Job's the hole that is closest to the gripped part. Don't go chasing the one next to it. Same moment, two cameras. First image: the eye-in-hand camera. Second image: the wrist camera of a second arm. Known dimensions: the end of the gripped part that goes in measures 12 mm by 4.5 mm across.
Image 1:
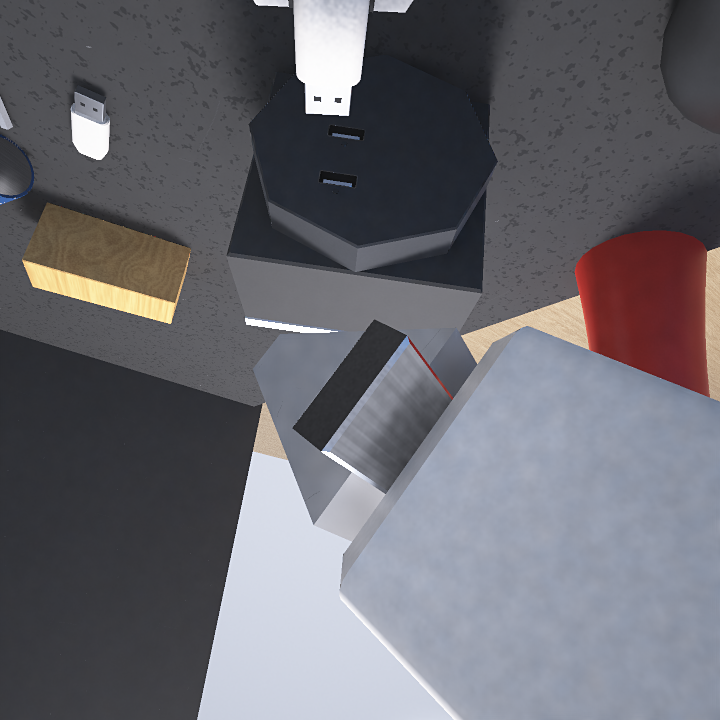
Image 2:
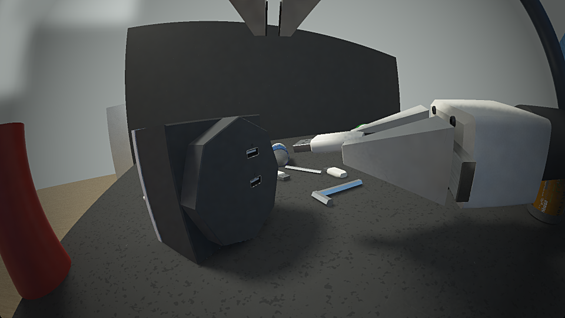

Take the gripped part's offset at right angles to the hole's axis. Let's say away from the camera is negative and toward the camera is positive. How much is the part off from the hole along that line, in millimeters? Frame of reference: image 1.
+3.7 mm
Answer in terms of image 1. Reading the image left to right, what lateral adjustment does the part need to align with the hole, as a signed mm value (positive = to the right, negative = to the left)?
+3.7 mm
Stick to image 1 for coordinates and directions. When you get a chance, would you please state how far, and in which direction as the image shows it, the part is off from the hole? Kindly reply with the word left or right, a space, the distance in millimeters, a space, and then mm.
left 3.7 mm
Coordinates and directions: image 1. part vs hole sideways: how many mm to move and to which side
3.7 mm, right
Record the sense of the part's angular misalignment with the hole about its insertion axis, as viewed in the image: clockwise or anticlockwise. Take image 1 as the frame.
anticlockwise
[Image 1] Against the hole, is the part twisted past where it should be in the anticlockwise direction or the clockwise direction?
anticlockwise
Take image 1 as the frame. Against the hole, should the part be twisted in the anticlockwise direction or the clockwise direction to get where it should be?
clockwise
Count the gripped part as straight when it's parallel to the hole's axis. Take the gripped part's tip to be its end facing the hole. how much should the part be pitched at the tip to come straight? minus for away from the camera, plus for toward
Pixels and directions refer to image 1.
+6.9°
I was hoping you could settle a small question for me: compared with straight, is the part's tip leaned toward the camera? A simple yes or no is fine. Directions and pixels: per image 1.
No
